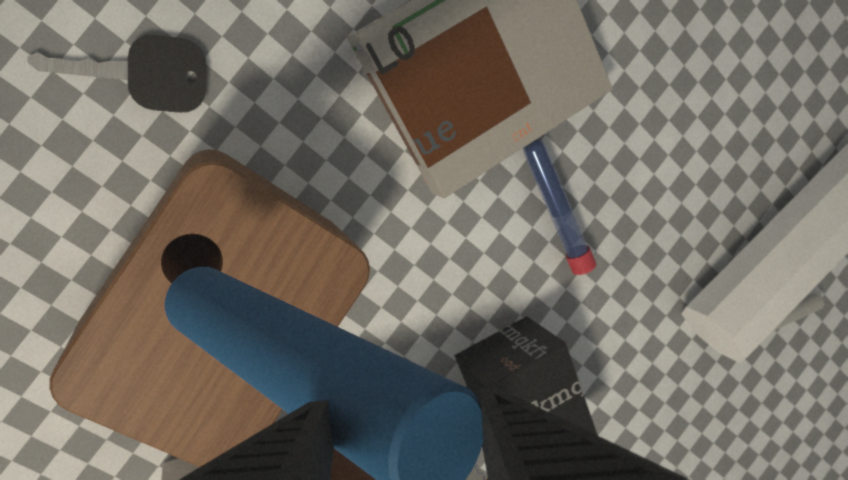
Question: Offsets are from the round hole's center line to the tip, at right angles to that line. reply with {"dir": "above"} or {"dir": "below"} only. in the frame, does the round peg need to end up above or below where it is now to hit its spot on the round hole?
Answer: {"dir": "above"}
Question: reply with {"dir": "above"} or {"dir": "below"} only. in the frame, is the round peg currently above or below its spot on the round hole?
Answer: {"dir": "below"}
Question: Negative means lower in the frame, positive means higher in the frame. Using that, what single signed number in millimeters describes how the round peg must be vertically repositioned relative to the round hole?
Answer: +0.6 mm
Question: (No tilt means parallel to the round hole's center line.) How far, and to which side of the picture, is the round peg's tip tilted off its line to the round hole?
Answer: 20° to the left
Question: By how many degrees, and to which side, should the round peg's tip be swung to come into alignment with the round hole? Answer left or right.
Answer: 20 degrees, right
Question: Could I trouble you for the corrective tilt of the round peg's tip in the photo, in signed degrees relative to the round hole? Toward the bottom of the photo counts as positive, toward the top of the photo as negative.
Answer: -2°
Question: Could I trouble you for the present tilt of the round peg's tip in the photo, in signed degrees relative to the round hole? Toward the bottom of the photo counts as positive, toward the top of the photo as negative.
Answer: +2°
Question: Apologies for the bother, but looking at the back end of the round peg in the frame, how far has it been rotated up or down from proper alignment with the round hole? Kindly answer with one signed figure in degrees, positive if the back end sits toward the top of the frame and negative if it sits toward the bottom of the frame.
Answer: +2°
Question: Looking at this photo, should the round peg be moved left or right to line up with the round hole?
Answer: It should be moved left.
